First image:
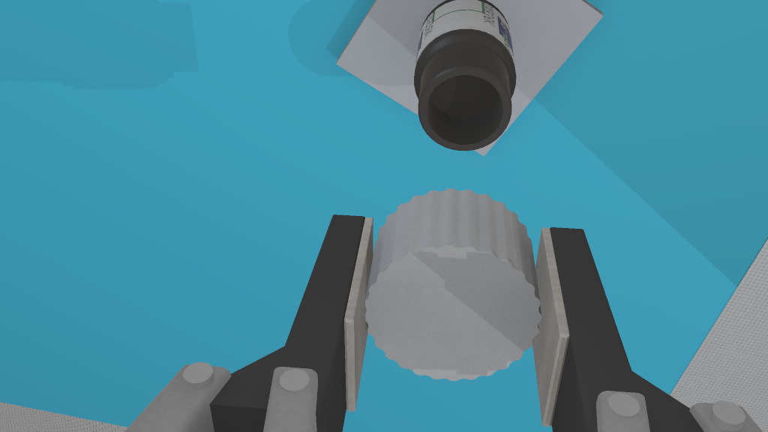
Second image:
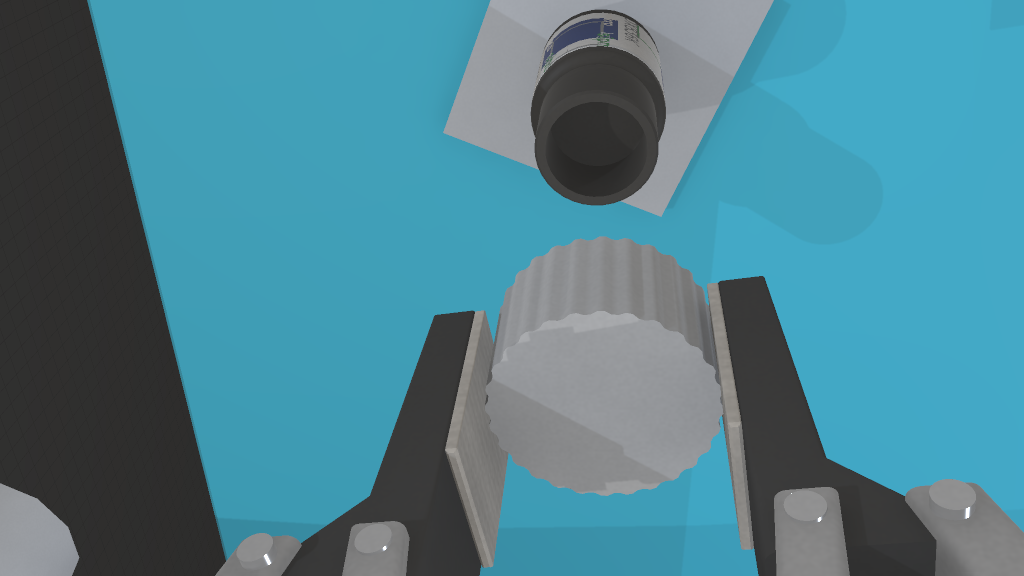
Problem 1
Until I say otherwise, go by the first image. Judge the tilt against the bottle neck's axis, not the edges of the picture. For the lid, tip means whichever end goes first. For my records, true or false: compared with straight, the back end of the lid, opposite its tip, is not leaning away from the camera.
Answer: True
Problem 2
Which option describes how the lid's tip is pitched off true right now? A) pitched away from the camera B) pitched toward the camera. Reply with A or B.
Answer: A
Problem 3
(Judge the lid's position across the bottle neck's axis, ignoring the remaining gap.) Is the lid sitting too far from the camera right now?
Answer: No
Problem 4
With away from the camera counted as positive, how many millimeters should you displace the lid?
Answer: 0.9 mm
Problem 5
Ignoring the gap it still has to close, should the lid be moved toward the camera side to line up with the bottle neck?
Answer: No
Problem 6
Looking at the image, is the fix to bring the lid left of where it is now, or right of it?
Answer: The fix is to bring it right.
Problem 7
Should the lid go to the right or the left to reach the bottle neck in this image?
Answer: The right
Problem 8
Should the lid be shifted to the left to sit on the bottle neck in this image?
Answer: No
